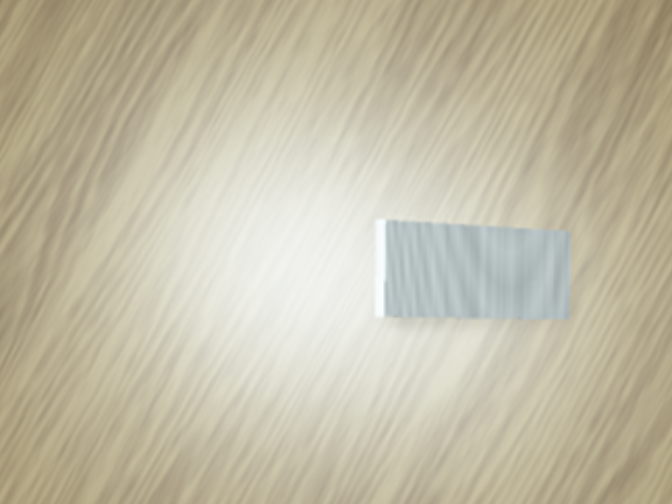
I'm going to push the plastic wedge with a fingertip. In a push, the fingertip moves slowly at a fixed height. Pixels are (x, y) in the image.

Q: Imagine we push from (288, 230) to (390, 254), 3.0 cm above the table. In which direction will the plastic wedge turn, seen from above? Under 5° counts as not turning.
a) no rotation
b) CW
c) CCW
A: a

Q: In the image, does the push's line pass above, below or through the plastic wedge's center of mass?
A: Through it

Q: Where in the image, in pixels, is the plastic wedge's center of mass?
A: (448, 272)

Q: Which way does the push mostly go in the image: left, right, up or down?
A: right
